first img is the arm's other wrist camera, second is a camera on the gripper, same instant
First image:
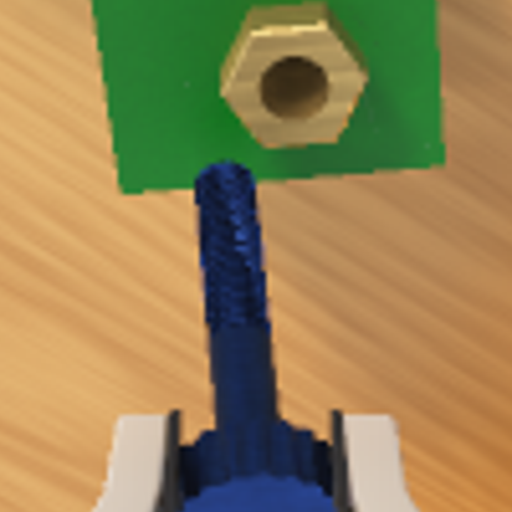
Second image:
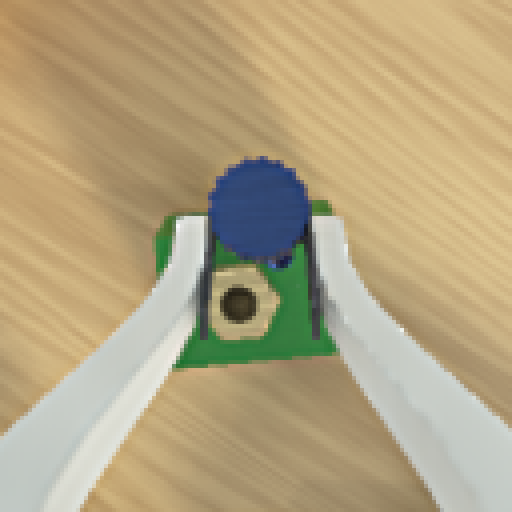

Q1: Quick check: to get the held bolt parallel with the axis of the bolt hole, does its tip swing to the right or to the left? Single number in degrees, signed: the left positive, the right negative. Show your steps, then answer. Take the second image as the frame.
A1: Tip at [277, 253]
30 mm back along its center line: [264, 220]
If it were straight, that would be at [280, 284]
The difference has a component of 16.1 px to the left
At about 6.84 px/mm, that's 16.1 / 6.84 = 2.4 mm
Its back end leans asin(2.4 / 30) = 5° that way, so its tip points to the right
Final answer: 5

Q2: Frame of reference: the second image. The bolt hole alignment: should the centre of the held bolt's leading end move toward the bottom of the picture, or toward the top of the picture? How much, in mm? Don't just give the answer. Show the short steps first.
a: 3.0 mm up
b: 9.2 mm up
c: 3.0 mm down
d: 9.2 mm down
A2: Tip at [277, 253], bolt hole at [239, 305]
Gap along the axis ≈ 1.0 mm
Pushed straight in, it lands at [277, 252]
Its miss has a component of 52.9 px toward the top of the picture
Scale that way ≈ 5.75 px/mm
Offset = 52.9 / 5.75 = 9.2 mm
Final answer: d

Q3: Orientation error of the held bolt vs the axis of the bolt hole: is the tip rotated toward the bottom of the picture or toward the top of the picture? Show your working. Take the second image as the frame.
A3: Tip at [277, 253]
30 mm back along its center line: [264, 220]
If it were straight, that would be at [280, 284]
The difference has a component of 62.0 px toward the top of the picture
At about 6.76 px/mm, that's 62.0 / 6.76 = 9.2 mm
Its back end leans asin(9.2 / 30) = 18° that way, so its tip points toward the bottom of the picture
Final answer: Down

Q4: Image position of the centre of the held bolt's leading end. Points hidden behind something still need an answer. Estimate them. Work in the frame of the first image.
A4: [224, 182]

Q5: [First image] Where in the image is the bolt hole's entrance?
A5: [294, 89]

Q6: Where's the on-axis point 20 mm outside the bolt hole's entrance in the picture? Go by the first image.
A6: [297, 188]

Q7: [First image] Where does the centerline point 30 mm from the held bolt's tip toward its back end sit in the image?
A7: [248, 427]

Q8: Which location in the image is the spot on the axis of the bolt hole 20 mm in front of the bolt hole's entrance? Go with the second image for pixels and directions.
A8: [236, 329]

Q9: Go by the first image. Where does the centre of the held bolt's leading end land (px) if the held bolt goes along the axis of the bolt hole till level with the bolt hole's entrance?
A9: [224, 177]
